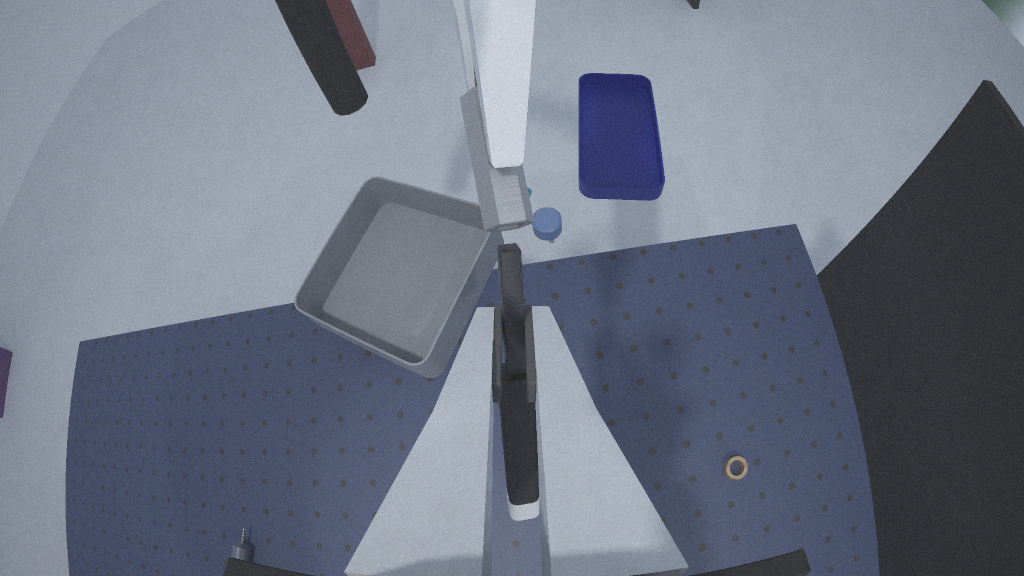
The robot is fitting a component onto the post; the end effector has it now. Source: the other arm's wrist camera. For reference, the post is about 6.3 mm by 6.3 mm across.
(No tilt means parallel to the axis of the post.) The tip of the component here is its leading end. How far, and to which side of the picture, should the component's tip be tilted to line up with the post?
8° to the left
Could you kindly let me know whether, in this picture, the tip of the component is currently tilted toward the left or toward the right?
The tip is tilted toward the right.
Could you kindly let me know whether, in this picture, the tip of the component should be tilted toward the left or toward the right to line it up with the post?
The tip should be tilted toward the left.
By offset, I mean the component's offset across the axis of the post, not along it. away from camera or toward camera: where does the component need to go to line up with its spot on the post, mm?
toward camera, 2.3 mm
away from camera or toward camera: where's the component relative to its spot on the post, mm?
away from camera, 2.3 mm
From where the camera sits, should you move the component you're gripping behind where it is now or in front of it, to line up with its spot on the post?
In front
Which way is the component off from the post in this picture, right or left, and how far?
Right, 0.7 mm
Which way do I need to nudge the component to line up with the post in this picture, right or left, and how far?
Left, 0.7 mm
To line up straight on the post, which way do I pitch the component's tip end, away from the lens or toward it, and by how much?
Away from the lens, 25°
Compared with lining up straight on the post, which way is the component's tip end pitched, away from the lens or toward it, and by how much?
Toward the lens, 25°
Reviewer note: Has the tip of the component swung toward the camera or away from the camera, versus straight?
The tip has swung 25° toward the camera.
